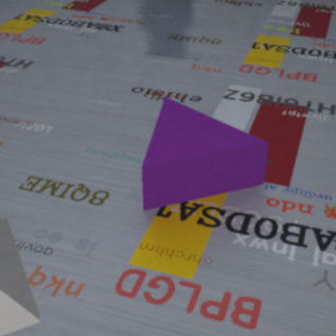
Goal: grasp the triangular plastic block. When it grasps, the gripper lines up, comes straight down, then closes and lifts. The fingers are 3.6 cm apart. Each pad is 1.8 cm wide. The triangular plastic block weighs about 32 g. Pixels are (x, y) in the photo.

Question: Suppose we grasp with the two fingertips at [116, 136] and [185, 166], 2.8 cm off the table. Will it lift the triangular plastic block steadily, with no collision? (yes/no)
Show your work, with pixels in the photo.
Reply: Way in: clear.
Between the pads: nothing. They close 0.5 cm short of it.
Answer: no
